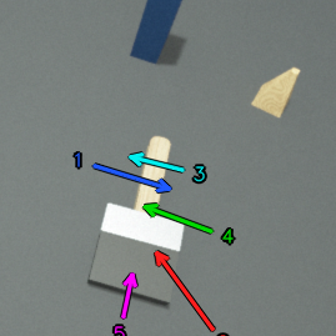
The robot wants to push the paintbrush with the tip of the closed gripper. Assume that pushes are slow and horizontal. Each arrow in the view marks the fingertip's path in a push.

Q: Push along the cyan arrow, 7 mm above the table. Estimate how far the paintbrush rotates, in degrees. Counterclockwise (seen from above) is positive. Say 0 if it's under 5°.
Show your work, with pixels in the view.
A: The push goes from (182, 169) to (131, 157).
In the view, it goes mostly left.
The center of mass is at (141, 228).
The push's line passes above the center of mass.
Pushing left, above the center of mass, turns it counterclockwise.
Answer: 23
